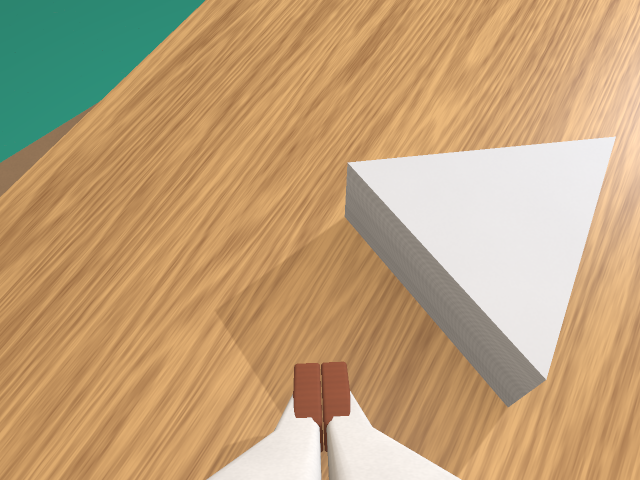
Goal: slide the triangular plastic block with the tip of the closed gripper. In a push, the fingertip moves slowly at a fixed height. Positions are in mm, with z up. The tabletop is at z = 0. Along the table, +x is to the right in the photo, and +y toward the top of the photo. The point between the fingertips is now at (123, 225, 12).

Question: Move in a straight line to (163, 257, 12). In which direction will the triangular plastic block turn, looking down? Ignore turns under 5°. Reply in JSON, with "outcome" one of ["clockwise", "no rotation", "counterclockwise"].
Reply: {"outcome": "no rotation"}
